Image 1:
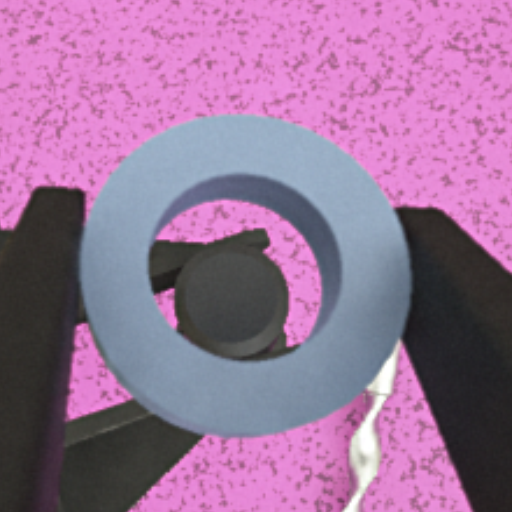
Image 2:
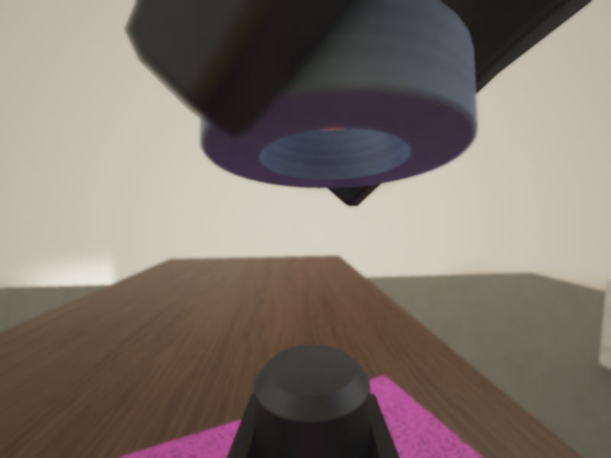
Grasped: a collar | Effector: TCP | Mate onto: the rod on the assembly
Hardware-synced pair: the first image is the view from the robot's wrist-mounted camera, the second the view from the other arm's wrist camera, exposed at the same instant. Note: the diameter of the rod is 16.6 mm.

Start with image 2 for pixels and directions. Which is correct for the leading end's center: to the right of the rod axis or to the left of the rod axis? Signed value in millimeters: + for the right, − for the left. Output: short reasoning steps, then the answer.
Leading end at (333, 160), rod at (311, 365)
Gap along the axis ≈ 28.9 mm
Pushed straight on, it lands at (334, 370)
Its miss has a component of 22.9 px to the right
Scale that way ≈ 7.01 px/mm
Offset = 22.9 / 7.01 = 3.3 mm
=> 3.3

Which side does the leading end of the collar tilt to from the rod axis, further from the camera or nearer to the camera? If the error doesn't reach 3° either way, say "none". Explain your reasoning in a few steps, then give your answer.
If it were straight, the collar would be seen about 100° from end-on
It's seen about 108° from end-on
Its tail end leans 108 - 100 = 8° further from the camera, so its leading end points nearer to the camera
=> Nearer

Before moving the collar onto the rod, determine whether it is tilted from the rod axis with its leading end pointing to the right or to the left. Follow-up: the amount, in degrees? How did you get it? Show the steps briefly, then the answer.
Leading end at (333, 160)
10 mm back along its center line: (332, 87)
If it were straight, that would be at (333, 80)
The difference has a component of 0.5 px to the left
At about 7.68 px/mm, that's 0.5 / 7.68 = 0.1 mm
Its tail end leans asin(0.1 / 10) = 1° that way, so its leading end points to the right
=> Right, 1°

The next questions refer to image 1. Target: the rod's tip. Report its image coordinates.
(230, 297)

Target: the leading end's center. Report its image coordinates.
(231, 284)

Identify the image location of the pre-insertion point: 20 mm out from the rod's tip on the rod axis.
(231, 269)

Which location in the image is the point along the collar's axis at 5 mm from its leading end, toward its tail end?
(239, 273)

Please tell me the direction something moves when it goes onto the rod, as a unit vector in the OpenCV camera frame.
[0.15, 0.24, 0.96]

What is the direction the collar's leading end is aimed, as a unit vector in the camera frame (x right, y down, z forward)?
[0.00, 0.29, 0.96]

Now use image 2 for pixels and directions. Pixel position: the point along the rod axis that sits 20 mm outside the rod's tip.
(310, 228)

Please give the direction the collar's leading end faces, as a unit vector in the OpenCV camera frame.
[0.01, 1.00, -0.06]

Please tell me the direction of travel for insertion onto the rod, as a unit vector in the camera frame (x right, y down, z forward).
[0.01, 1.00, 0.09]

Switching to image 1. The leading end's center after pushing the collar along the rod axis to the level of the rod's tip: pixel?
(230, 321)
